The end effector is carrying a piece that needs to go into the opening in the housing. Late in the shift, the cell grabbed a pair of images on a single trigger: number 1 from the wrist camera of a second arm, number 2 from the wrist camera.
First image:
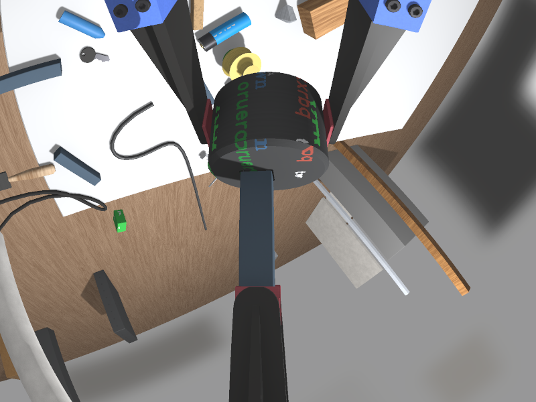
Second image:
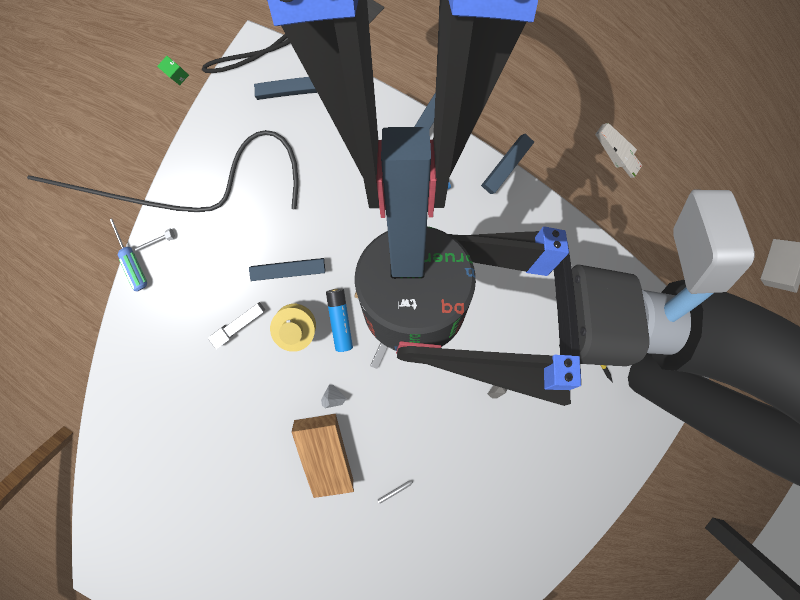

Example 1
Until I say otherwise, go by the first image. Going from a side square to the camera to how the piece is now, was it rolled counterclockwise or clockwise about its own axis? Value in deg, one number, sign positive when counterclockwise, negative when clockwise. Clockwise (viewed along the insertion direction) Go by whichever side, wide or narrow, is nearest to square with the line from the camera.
7

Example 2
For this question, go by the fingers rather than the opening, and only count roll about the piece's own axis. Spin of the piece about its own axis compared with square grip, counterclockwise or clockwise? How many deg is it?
0°

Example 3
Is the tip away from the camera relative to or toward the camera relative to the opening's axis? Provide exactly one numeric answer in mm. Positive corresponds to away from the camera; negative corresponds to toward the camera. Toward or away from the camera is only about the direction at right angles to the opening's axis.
0
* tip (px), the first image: (257, 176)
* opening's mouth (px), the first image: (257, 176)
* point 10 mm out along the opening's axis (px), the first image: (257, 193)
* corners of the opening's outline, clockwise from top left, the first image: (238, 170), (273, 168), (274, 181), (244, 182)
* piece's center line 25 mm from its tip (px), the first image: (257, 223)
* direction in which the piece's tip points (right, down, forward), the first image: [-0.01, -0.96, 0.28]
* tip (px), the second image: (407, 262)
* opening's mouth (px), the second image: (407, 263)
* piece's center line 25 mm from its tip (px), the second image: (407, 237)
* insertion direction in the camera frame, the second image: [0.02, 0.38, 0.92]
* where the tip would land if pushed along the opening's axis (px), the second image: (407, 263)
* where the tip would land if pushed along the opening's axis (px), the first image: (257, 176)
